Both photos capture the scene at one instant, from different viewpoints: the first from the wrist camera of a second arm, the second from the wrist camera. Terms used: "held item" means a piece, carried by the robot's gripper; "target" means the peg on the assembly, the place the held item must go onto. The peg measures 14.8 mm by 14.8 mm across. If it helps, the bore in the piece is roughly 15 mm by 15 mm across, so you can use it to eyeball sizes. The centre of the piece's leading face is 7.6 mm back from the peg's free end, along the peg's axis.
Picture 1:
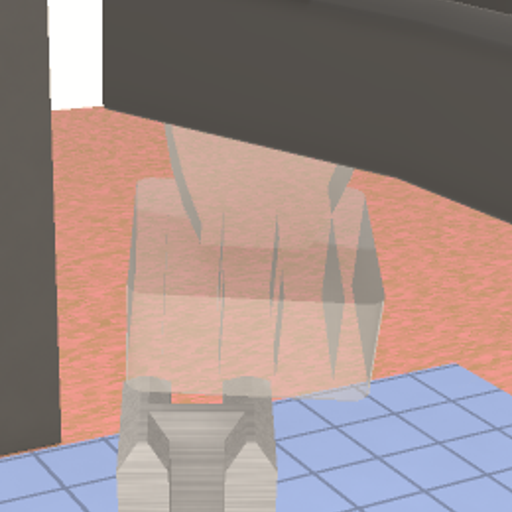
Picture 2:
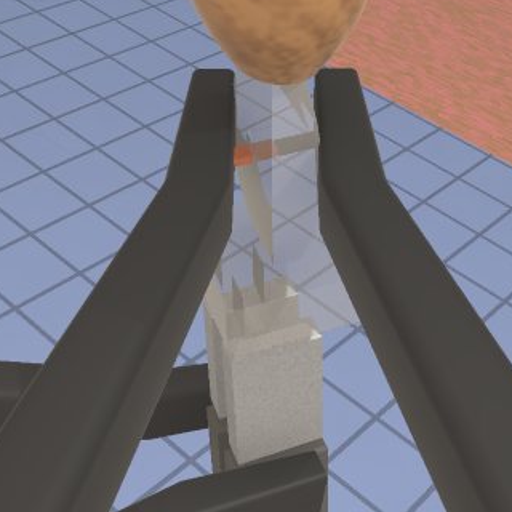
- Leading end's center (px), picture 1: (245, 332)
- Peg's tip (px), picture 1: (196, 407)
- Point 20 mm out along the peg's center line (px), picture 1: (196, 212)
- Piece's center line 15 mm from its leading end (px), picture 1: (258, 177)
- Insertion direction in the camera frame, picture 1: [0.00, 0.74, 0.68]
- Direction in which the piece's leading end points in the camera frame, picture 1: [-0.05, 0.74, 0.67]
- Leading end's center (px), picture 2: (275, 288)
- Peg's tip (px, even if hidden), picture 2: (260, 308)
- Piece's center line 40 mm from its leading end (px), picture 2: (274, 66)
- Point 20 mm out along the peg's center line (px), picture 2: (256, 208)
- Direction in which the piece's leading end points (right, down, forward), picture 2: [0.01, 0.82, 0.58]
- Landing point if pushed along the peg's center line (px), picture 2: (277, 325)
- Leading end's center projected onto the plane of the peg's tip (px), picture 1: (243, 401)

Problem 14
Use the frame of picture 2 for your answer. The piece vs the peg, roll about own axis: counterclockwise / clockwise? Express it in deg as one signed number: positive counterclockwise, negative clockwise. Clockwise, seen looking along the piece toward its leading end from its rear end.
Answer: -0.4

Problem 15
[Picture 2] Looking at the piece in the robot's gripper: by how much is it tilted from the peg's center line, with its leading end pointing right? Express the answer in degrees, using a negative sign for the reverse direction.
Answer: -1.1

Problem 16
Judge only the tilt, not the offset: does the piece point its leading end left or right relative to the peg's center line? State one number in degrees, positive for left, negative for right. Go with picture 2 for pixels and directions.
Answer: 1.1

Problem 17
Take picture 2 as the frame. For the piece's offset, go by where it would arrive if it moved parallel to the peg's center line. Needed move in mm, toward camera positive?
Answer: -3.8 mm

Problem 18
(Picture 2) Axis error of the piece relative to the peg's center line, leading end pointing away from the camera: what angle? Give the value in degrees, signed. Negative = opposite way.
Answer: 2.6

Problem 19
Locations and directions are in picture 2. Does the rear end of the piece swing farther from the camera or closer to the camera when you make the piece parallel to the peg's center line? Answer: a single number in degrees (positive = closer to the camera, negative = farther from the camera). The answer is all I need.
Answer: -2.6

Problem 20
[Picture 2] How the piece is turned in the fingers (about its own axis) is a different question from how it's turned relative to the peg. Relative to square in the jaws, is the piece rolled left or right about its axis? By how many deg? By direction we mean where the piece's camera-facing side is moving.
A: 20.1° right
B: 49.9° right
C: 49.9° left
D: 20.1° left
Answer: A

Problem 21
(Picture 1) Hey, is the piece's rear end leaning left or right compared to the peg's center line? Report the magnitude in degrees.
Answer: Right, 2.8°

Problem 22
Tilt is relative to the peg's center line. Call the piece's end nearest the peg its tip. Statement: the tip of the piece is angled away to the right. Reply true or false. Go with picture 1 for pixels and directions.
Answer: false
